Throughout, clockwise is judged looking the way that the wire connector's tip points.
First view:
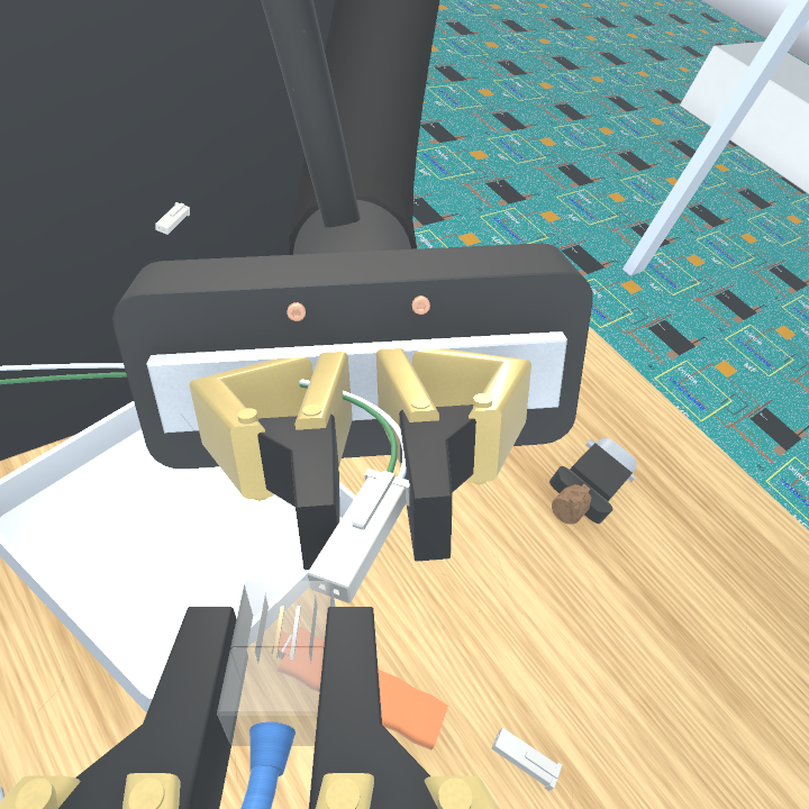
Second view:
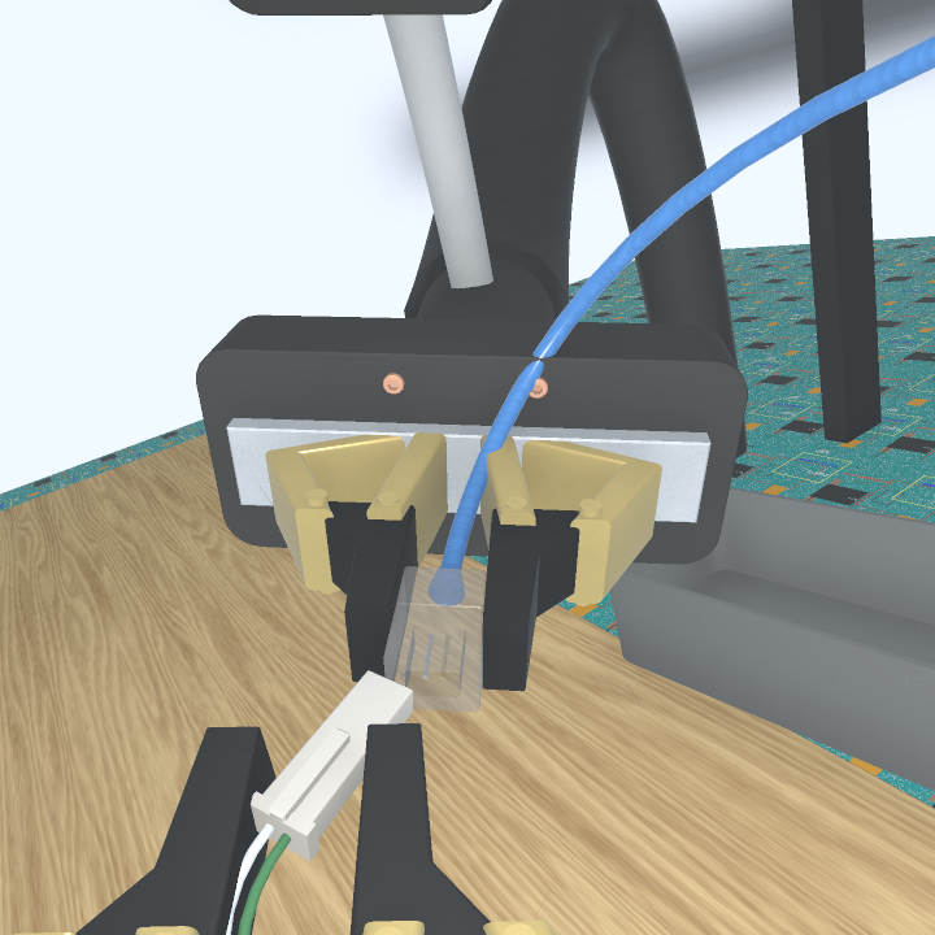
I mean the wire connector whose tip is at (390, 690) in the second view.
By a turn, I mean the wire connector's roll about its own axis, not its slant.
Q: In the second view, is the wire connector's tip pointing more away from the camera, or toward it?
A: away
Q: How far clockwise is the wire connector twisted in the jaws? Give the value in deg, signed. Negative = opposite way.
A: 2
